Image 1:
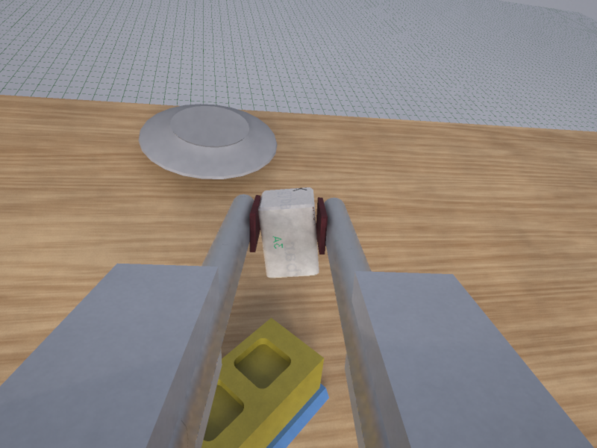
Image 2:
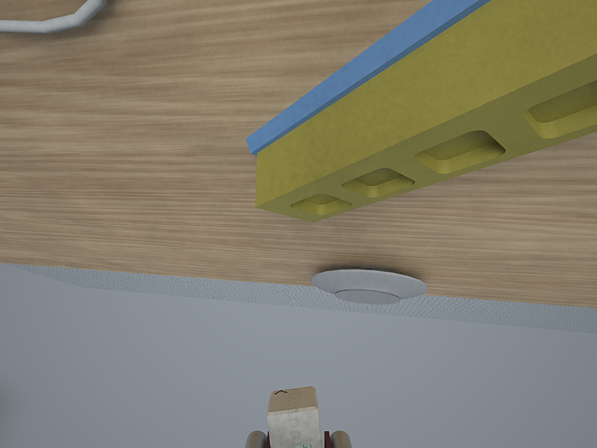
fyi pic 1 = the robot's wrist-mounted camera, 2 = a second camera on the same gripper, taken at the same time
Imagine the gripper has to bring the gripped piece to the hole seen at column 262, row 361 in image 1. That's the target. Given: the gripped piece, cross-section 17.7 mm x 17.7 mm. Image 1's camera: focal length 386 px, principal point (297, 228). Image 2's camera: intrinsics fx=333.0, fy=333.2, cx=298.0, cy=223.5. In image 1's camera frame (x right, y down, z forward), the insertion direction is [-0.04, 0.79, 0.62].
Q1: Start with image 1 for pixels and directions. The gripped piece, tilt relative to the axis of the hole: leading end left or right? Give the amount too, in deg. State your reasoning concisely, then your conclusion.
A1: Leading end at (293, 264)
20 mm back along its center line: (288, 212)
If it were straight, that would be at (295, 219)
The difference has a component of 7.0 px left
At about 3.06 px/mm, that's 7.0 / 3.06 = 2.3 mm
Its tail end leans asin(2.3 / 20) = 7° that way, so its leading end points right
So: right, 7°

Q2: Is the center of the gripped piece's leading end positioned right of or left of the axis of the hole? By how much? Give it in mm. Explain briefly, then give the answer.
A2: Leading end at (293, 264), hole at (262, 361)
Gap along the axis ≈ 78.7 mm
Pushed straight in, it lands at (287, 384)
Its miss has a component of 25.0 px right
Scale that way ≈ 2.04 px/mm
Offset = 25.0 / 2.04 = 12.3 mm
So: right, 12.3 mm

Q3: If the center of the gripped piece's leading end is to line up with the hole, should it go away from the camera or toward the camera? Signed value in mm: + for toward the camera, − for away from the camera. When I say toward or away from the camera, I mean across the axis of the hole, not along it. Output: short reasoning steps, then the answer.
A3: Image 1: leading end at (293, 264), hole at (262, 361)
Image 2: leading end at (292, 398), hole at (321, 205)
Let g be the gap along the axis, d the offset away from image 1's camera, and s the offset to the right in image 1
s ≈ 12.2 mm
In image 1 it looks 31.8 mm out along the axis: 0.54 g + 0.84 d - 0.05 s = 31.8
In image 2 it looks 69.6 mm out along the axis: 0.94 g + 0.34 d - 0.01 s = 69.6
Solving: g = 78.5 mm, d = -11.9 mm
So: -11.9

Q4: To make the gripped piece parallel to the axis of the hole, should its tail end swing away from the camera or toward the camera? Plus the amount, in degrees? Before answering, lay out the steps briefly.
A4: If it were straight, the gripped piece would be seen about 47° from end-on
It's seen about 60° from end-on
Its tail end leans 60 - 47 = 13° away from the camera, so its leading end points toward the camera
So: toward, 13°
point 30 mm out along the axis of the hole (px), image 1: (261, 324)
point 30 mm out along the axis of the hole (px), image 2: (322, 269)
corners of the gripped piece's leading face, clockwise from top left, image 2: (271, 391), (313, 385), (315, 406), (268, 412)
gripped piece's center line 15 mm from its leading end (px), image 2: (297, 440)
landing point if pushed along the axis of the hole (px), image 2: (293, 195)

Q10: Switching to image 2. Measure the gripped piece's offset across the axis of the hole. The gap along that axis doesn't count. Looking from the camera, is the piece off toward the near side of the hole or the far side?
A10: Near side
